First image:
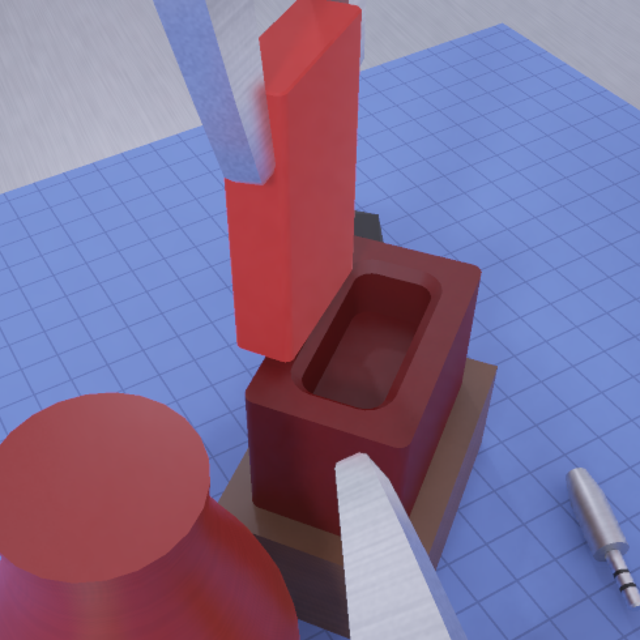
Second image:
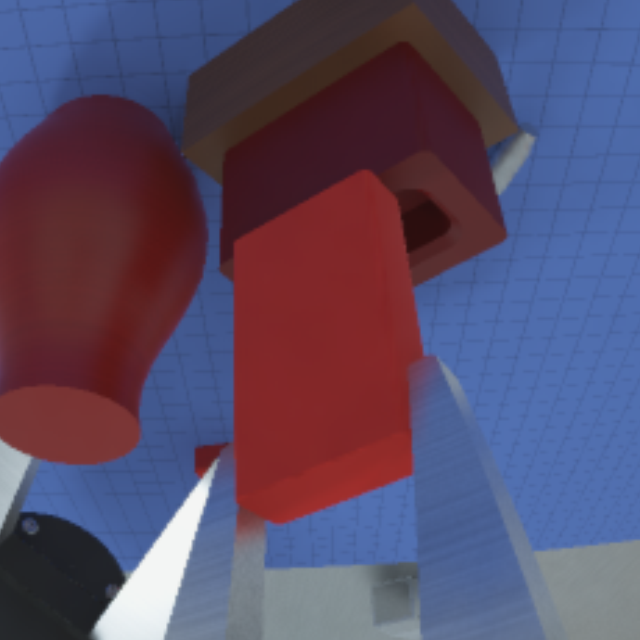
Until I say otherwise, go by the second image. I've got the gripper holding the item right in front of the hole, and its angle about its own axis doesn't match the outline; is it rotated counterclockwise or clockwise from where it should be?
It's rotated 2.5° clockwise from where it should be.

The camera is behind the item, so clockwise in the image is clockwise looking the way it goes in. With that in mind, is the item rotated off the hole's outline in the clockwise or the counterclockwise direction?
It's rotated off in the clockwise direction.

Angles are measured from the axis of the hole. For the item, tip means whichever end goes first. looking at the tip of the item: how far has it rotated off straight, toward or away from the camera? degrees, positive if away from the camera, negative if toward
+1.9°

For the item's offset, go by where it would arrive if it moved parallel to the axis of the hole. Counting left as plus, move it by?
-9 mm

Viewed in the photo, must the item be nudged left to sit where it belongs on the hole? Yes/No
No

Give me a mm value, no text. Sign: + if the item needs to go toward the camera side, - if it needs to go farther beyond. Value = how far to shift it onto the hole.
-12
